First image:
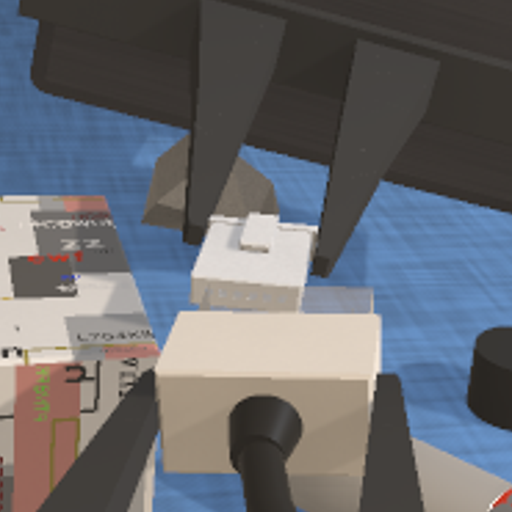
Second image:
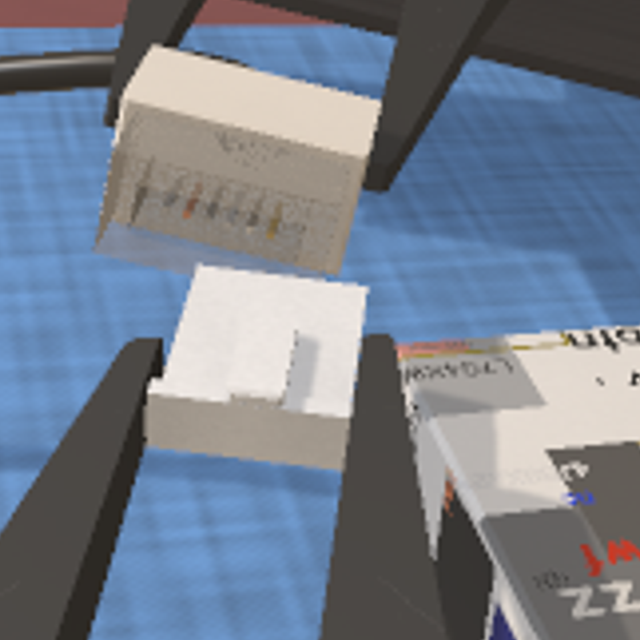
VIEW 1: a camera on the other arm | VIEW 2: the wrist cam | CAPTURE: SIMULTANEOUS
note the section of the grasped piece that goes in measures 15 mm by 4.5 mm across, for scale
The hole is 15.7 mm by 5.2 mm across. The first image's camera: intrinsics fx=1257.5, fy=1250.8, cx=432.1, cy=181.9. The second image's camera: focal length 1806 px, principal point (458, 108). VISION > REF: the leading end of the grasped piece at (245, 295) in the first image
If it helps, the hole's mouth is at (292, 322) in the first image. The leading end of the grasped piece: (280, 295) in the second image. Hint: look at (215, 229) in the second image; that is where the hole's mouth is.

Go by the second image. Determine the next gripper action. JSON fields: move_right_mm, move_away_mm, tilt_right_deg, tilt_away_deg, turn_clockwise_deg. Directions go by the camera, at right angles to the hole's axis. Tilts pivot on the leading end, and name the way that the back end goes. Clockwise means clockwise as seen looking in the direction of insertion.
{"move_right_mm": -7.5, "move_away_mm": 0.2, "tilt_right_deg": -2, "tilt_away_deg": -2, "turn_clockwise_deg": 6}
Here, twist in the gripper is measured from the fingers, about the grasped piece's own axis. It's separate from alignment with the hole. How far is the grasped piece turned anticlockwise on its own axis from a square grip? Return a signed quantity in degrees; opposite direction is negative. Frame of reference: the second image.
-9
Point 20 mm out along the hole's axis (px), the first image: (309, 255)
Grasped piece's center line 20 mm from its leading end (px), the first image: (261, 238)
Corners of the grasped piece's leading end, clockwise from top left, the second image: (198, 263), (367, 284), (362, 328), (194, 307)
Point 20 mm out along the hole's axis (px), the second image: (173, 334)
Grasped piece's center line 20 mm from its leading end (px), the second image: (252, 425)
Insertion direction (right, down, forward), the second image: [0.05, -0.37, 0.93]
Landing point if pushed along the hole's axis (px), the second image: (293, 254)
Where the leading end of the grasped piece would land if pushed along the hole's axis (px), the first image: (234, 325)
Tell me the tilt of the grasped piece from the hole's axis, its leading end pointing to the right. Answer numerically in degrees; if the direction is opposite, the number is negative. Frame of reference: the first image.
+1
